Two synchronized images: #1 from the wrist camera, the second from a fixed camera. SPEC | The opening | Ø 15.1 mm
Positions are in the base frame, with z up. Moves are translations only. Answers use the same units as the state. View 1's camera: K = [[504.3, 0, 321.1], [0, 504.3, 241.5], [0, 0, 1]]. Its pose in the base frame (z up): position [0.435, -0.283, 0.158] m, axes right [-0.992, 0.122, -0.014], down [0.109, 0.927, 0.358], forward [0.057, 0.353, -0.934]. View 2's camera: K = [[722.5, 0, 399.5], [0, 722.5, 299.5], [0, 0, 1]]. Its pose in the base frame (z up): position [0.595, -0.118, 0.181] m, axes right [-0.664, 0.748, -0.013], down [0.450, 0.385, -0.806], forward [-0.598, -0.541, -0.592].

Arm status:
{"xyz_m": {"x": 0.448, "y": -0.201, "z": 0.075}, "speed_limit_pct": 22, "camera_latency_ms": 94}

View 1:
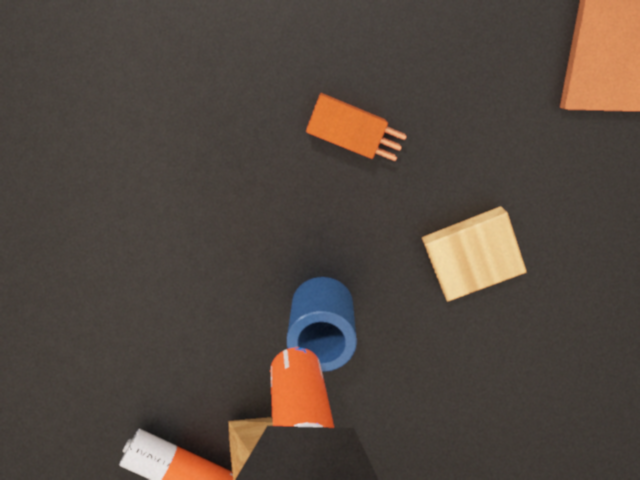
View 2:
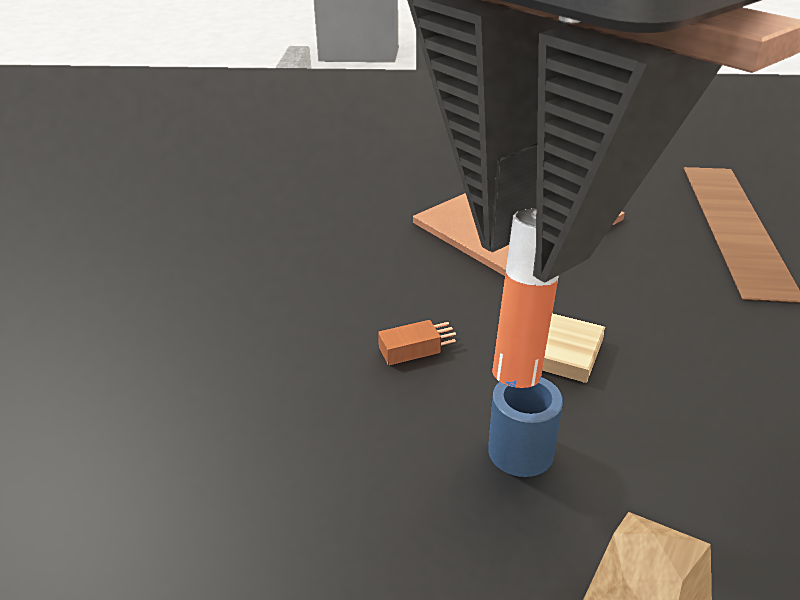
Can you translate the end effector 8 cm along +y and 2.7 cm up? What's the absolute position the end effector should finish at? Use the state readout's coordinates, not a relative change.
{"x": 0.448, "y": -0.121, "z": 0.102}
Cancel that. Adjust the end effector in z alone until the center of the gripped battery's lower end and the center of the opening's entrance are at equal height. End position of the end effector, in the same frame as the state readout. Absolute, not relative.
{"x": 0.448, "y": -0.201, "z": 0.061}
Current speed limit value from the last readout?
22%
